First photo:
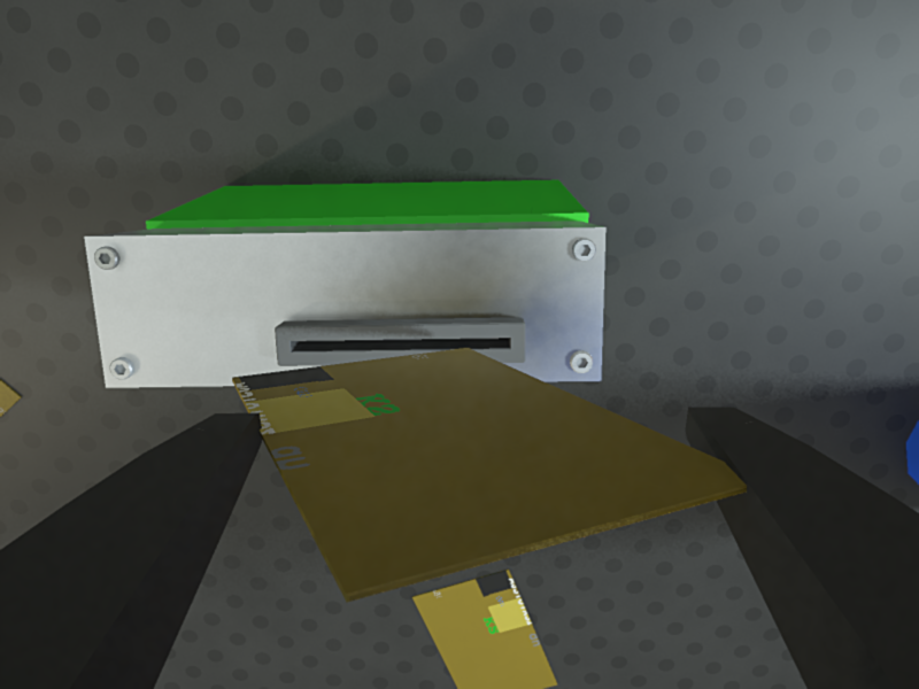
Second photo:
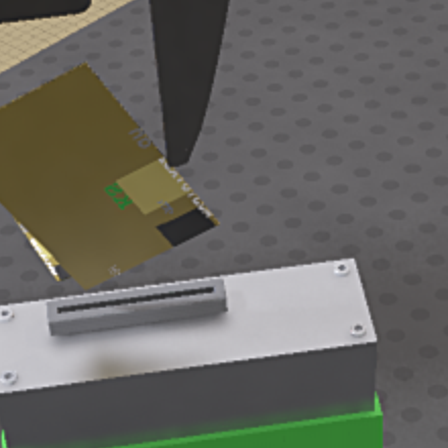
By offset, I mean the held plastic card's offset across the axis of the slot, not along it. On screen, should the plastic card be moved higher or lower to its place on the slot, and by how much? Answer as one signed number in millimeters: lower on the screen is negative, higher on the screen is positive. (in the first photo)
-0.7 mm

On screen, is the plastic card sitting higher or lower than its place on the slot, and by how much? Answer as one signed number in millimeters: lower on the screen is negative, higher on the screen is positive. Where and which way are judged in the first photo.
+0.7 mm

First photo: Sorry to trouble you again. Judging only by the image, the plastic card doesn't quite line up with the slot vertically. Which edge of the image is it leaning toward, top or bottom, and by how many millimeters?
Top, 0.7 mm

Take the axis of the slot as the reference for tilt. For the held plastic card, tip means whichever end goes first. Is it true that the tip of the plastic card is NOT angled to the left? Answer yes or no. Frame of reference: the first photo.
no

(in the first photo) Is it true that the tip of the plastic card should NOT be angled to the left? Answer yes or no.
yes

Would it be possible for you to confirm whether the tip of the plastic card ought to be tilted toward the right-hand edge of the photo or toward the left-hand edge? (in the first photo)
It ought to be tilted toward the right-hand edge.

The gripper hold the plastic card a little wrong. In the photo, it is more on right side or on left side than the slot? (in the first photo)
Left side

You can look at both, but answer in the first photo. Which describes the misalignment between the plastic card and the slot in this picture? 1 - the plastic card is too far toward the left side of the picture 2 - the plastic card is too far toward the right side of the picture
1

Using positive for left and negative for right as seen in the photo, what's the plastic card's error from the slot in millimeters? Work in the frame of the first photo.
+7.2 mm
